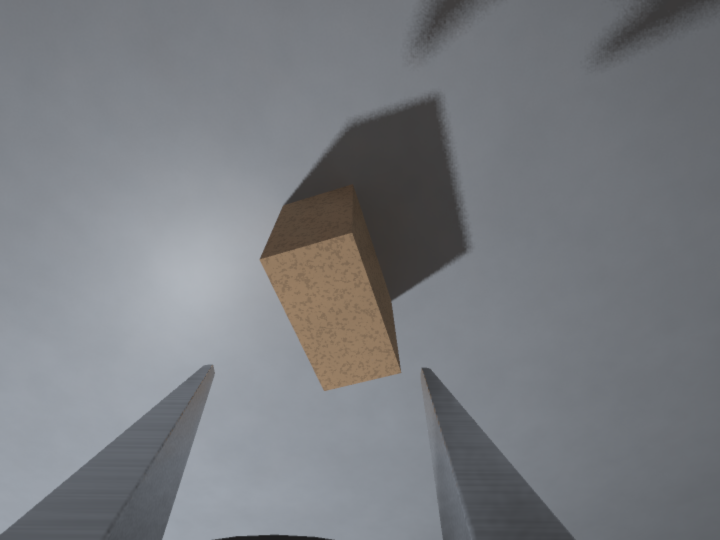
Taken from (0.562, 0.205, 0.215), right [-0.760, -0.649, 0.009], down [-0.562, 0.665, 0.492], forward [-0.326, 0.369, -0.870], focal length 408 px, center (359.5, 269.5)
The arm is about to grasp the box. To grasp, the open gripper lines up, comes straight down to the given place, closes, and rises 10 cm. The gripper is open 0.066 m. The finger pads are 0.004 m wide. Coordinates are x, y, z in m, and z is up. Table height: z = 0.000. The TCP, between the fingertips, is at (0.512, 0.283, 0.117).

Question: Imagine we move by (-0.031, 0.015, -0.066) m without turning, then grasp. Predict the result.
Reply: It's held firmly, and lifts cleanly.

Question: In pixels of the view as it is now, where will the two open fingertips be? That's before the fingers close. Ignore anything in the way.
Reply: (293, 323) and (425, 325)

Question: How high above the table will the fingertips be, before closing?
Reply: 0.051 m
